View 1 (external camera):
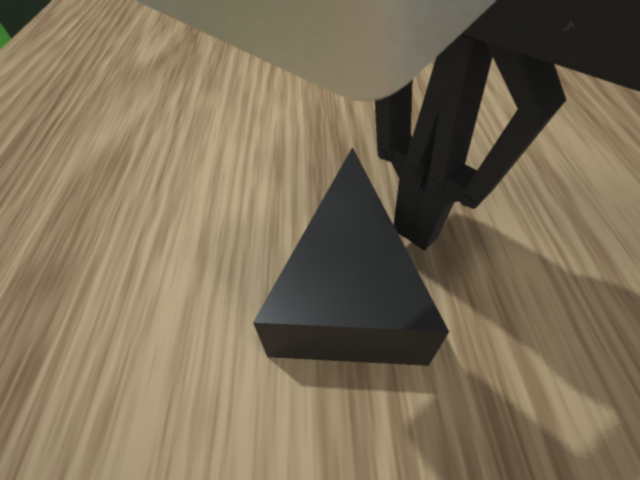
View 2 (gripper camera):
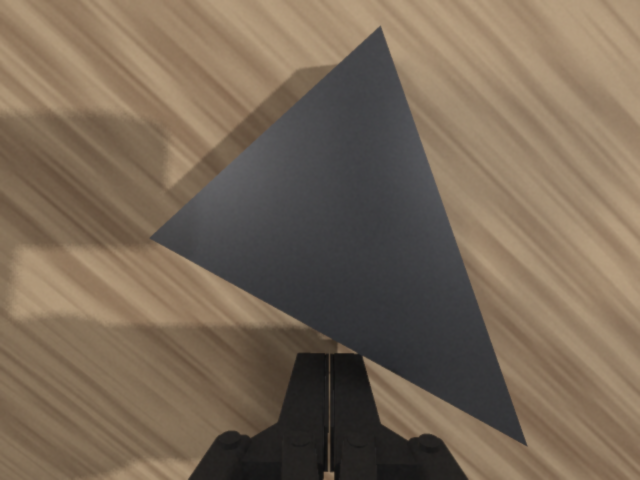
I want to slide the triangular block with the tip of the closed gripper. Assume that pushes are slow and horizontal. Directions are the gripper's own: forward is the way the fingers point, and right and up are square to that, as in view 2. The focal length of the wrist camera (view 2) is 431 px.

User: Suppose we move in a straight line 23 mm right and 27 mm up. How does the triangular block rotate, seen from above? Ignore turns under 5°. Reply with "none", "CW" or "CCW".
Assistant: CCW

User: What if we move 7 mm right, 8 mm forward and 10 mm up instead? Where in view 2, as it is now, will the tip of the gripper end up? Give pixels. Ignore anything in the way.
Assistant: (350, 332)

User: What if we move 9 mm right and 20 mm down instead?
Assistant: (355, 425)

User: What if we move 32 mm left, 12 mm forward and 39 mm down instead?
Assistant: (244, 450)
